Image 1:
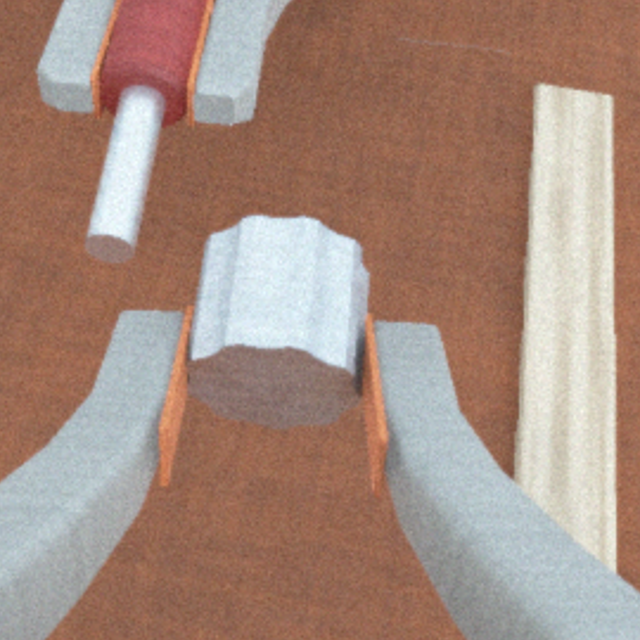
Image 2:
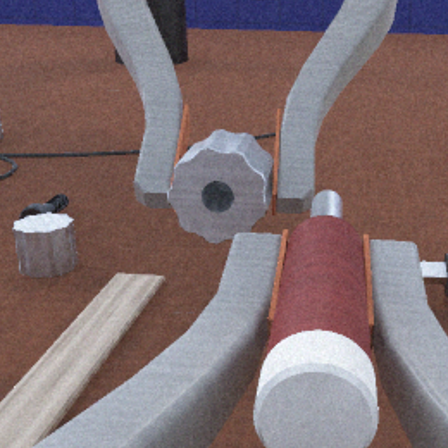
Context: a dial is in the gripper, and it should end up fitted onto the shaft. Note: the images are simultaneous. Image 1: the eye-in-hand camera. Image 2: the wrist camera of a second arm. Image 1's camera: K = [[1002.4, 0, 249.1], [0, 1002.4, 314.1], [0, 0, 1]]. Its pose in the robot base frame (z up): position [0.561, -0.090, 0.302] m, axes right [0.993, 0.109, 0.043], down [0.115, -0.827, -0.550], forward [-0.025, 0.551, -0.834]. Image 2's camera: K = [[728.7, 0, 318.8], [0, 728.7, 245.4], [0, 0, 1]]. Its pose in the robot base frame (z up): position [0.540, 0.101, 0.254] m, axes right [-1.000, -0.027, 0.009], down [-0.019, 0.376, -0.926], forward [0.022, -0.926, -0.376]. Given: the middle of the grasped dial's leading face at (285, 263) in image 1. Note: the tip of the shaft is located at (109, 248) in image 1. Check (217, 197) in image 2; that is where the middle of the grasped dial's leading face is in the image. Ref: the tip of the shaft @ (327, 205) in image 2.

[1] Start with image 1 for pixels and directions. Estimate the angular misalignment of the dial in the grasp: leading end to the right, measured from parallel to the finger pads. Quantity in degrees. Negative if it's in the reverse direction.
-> 3
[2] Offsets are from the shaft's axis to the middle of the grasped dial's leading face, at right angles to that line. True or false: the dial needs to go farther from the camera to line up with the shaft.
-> True
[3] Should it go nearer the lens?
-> No
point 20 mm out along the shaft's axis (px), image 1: (73, 407)
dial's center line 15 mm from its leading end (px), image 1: (272, 382)
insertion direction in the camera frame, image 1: [0.11, -0.84, 0.52]
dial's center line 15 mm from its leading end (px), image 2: (229, 175)
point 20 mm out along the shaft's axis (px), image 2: (329, 176)
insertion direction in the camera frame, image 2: [-0.03, 0.35, -0.94]
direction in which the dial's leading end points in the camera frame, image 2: [-0.03, 0.35, -0.94]
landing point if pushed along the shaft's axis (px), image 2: (217, 197)
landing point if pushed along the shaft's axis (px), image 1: (285, 262)
